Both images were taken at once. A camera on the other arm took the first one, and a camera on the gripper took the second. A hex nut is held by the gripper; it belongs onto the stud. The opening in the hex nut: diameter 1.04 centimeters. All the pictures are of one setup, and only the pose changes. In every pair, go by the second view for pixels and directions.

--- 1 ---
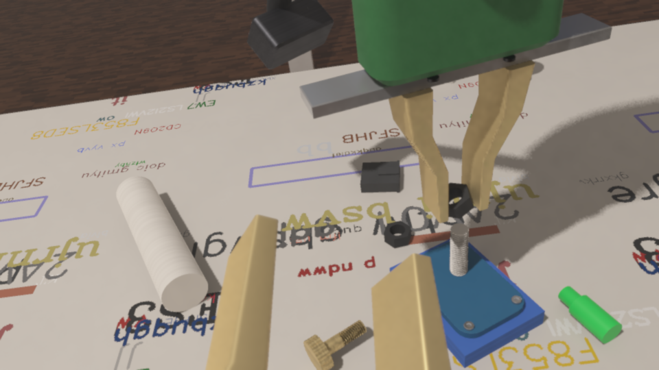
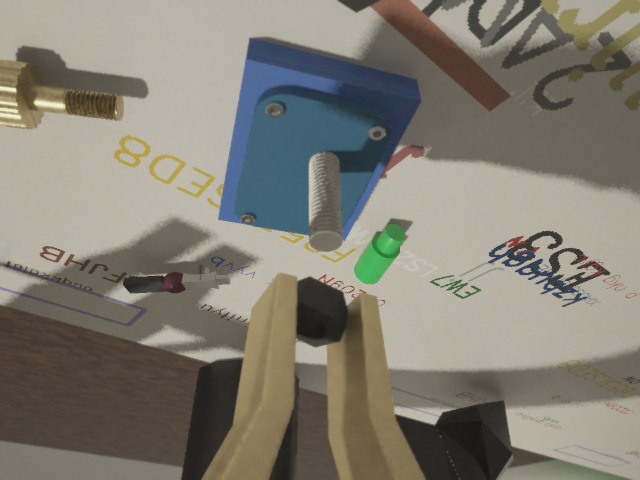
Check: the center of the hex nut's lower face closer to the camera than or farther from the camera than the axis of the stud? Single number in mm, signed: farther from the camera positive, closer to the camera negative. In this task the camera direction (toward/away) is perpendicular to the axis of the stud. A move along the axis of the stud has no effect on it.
0
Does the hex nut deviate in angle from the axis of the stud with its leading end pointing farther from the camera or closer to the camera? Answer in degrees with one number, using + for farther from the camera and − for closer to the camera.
8.7
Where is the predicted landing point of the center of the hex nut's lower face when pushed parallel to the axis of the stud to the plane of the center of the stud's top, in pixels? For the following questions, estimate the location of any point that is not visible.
(317,243)
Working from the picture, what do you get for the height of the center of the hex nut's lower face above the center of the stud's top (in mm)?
18 mm

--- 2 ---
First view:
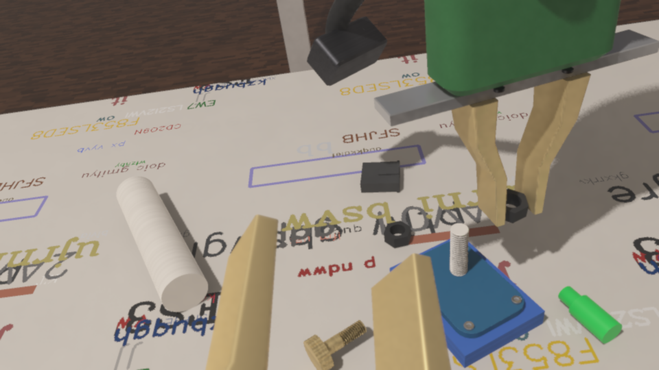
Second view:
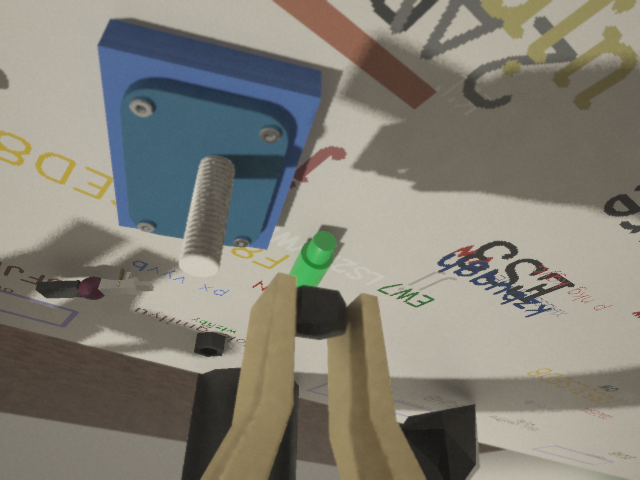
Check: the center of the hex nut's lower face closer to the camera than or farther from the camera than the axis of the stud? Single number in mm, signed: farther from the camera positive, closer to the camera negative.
8
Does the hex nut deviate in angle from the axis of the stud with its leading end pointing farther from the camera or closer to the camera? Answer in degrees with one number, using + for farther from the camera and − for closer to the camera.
-6.6
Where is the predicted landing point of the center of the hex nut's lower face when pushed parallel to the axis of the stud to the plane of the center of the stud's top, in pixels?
(313,293)
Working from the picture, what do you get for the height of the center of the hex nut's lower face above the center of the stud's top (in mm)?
1 mm

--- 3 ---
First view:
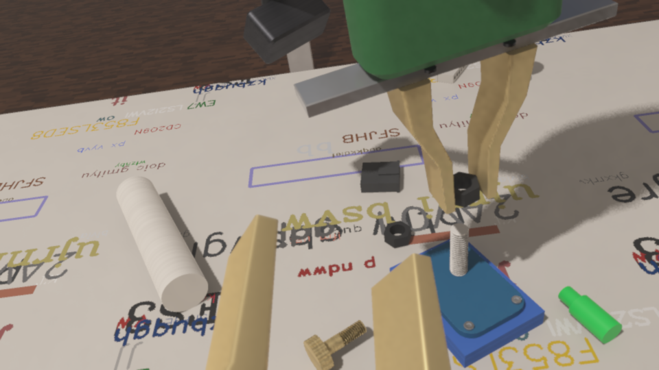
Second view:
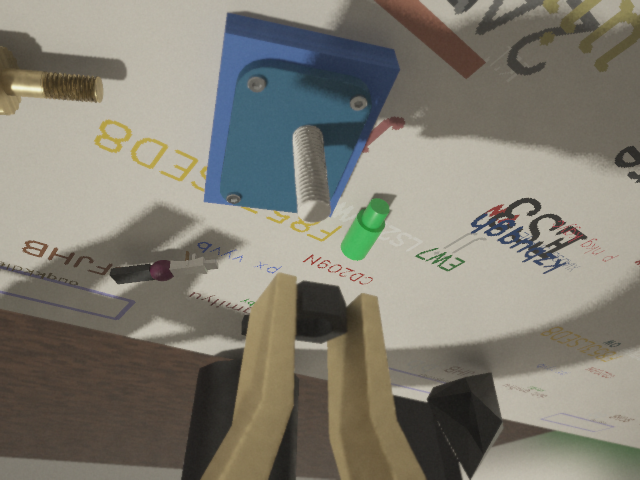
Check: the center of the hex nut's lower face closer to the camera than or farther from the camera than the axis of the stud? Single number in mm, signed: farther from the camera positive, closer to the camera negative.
3
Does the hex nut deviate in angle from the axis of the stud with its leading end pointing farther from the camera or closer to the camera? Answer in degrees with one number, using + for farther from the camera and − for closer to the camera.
2.3
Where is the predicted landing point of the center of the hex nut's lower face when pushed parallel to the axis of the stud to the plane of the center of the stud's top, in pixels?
(306,219)
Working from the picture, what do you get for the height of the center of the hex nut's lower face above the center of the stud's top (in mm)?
26 mm
